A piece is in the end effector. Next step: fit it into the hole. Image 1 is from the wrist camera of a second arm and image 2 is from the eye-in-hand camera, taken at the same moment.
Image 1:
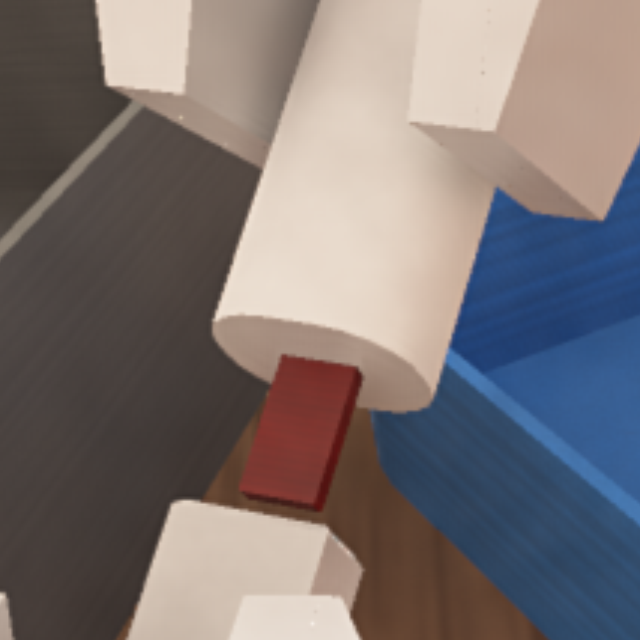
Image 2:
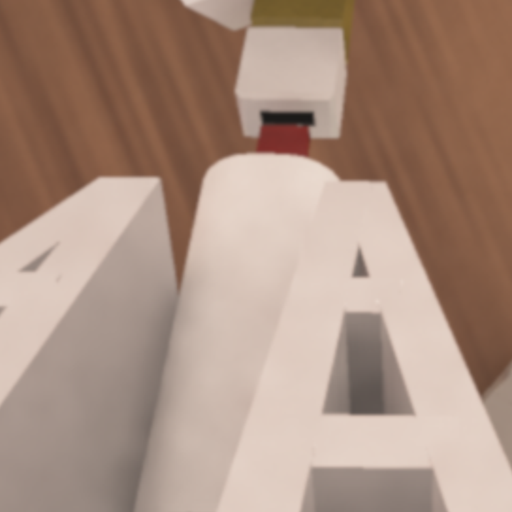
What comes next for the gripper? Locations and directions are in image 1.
It's lined up and straight, so guide it straight in.
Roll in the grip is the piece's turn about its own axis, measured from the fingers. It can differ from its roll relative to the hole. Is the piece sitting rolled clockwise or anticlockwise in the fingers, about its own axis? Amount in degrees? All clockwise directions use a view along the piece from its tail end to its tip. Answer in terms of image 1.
0°
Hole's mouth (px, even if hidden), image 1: (271, 528)
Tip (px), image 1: (280, 501)
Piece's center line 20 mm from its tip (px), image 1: (400, 119)
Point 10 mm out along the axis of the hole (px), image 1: (333, 330)
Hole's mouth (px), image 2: (287, 118)
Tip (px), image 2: (285, 130)
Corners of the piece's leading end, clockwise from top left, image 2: (260, 125), (309, 126), (310, 136), (262, 135)
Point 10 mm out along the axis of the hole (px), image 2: (272, 215)
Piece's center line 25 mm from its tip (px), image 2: (242, 411)
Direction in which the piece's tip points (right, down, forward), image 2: [0.00, -0.78, 0.62]
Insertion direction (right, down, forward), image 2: [0.00, -0.78, 0.62]
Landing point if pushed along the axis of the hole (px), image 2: (287, 118)
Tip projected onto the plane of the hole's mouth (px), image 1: (271, 528)
